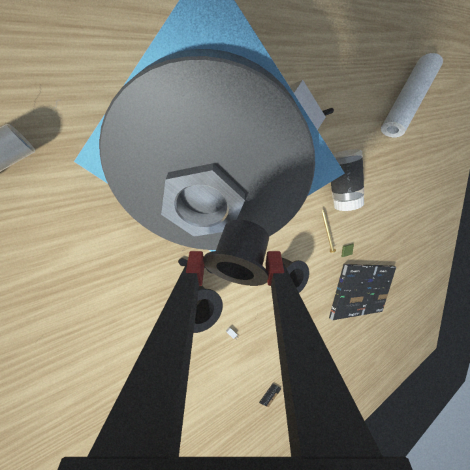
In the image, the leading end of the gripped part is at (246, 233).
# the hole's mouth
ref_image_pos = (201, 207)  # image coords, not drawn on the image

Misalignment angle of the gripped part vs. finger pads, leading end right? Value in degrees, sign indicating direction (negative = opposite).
+16
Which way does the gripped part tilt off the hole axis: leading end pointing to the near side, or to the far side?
near side
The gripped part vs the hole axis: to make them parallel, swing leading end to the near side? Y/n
no
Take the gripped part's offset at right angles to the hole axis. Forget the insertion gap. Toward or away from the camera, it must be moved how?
Toward the camera
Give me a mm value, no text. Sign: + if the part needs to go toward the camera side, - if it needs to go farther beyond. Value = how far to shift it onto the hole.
13.5
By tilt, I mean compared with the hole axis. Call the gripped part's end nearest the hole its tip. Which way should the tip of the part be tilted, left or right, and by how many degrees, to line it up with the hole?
Left, 15 degrees
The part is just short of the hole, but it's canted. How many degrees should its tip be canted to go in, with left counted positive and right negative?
+15°
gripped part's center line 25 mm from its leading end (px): (236, 265)
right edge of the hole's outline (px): (227, 209)
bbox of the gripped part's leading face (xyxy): [224, 219, 269, 246]
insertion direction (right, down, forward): [0.00, -0.72, 0.70]
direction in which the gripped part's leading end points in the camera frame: [0.28, -0.82, 0.50]
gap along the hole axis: 9.5 mm
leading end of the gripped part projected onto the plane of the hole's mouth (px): (246, 224)
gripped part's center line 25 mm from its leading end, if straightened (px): (247, 262)
